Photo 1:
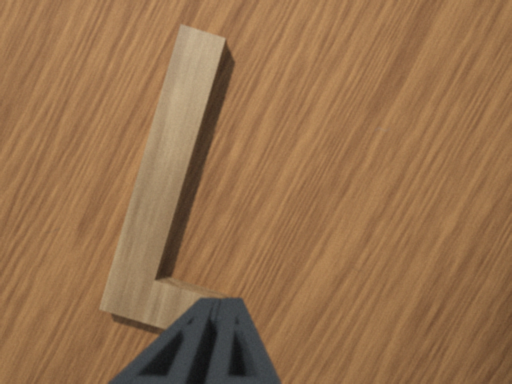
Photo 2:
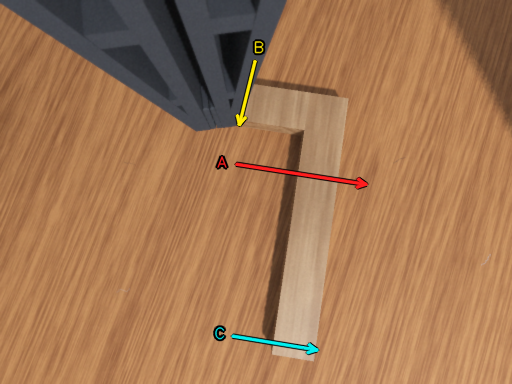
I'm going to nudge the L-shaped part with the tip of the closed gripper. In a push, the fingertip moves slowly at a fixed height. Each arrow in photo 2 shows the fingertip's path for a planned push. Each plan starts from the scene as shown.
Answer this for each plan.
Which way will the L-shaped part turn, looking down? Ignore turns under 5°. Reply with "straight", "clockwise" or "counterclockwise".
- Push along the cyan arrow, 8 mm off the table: counterclockwise
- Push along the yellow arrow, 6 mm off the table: counterclockwise
